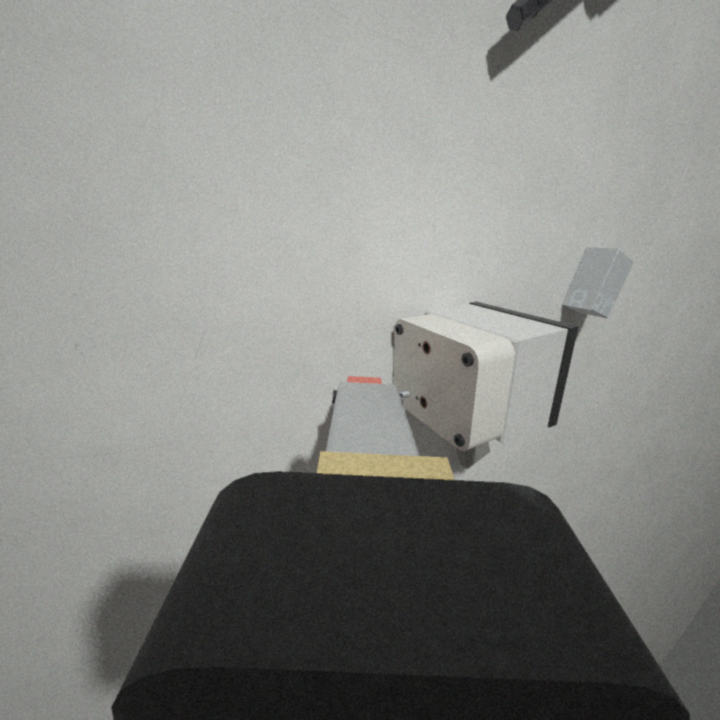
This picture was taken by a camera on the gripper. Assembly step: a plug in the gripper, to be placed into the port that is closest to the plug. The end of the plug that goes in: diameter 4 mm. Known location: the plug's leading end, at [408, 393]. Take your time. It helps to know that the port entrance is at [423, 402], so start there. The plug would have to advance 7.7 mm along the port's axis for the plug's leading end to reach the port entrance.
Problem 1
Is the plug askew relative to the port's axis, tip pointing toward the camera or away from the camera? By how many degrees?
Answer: Can't tell exactly from this view: somewhere between 16° toward and 20° away. A closer look or another angle would help.
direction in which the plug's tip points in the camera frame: [0.91, -0.13, 0.40]
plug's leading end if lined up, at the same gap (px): [410, 406]
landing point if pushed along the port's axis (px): [421, 389]
